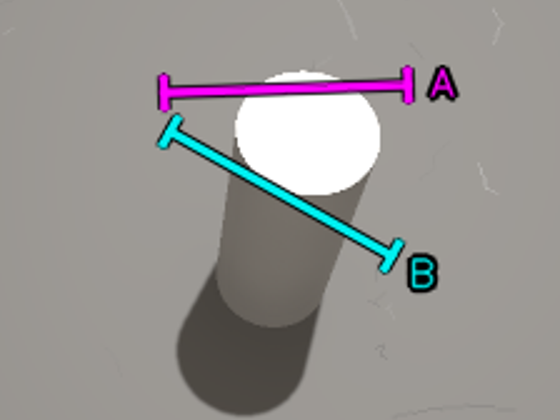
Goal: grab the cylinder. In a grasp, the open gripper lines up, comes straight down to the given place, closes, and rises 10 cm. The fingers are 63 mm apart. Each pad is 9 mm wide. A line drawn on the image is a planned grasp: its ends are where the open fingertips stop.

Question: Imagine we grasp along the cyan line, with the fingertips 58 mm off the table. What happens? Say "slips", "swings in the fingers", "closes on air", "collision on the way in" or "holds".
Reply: holds
